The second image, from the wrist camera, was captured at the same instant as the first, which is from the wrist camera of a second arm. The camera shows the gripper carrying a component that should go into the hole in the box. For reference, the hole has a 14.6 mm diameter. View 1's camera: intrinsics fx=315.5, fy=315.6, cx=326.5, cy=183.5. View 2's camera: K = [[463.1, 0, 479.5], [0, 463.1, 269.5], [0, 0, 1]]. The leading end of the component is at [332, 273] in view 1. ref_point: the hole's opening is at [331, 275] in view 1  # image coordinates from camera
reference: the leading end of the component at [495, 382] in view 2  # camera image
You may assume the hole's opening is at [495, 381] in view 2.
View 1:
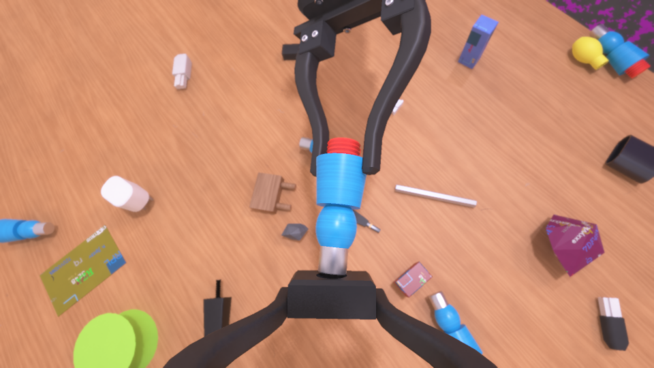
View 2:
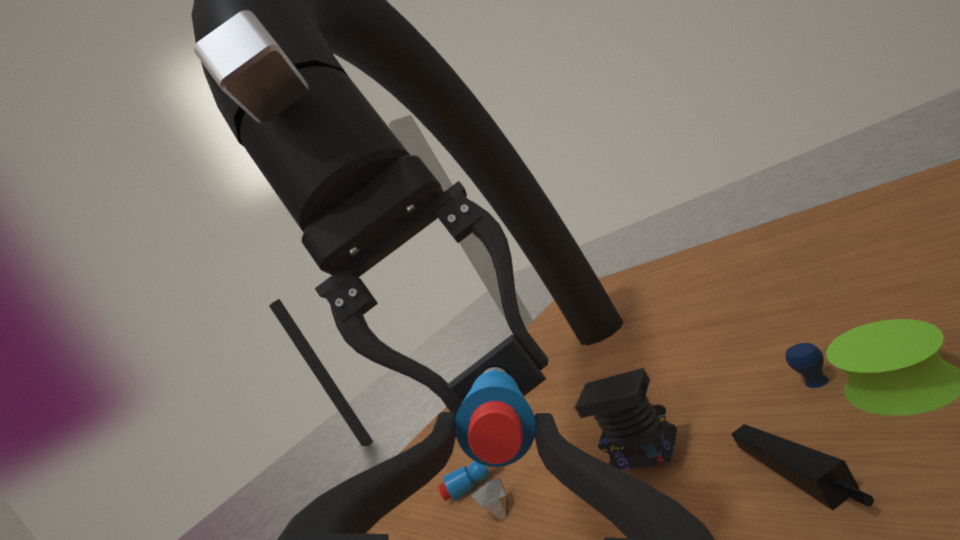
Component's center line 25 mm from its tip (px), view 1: [336, 220]
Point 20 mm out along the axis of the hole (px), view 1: [331, 232]
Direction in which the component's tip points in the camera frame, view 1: [-0.10, 0.98, -0.18]
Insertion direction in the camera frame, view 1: [-0.01, 1.00, -0.07]
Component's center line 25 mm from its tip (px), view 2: [495, 399]
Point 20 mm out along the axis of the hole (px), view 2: [495, 387]
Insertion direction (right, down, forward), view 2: [0.03, 0.12, 0.99]
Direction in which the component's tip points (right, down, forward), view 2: [0.03, -0.02, 1.00]
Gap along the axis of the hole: 1.0 mm
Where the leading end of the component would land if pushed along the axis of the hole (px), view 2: [495, 381]
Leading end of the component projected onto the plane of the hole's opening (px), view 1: [332, 275]
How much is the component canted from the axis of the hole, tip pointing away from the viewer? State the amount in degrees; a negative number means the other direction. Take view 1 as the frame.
-7
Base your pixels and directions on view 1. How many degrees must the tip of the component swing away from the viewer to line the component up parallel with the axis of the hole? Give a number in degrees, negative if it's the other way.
7
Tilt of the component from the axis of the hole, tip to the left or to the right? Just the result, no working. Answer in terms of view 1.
Left
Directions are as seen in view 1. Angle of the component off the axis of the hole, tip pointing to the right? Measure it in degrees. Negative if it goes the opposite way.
-5
